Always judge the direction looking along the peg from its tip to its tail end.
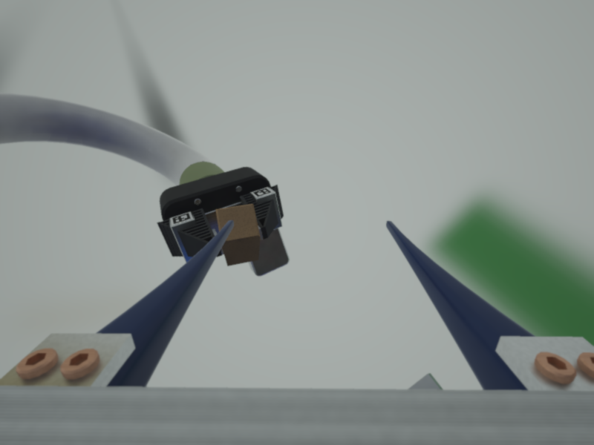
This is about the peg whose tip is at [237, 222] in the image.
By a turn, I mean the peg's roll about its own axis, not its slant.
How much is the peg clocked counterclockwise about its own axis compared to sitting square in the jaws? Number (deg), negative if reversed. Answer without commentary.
-12
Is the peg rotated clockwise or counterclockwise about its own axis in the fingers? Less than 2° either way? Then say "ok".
Clockwise
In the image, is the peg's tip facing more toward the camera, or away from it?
Toward
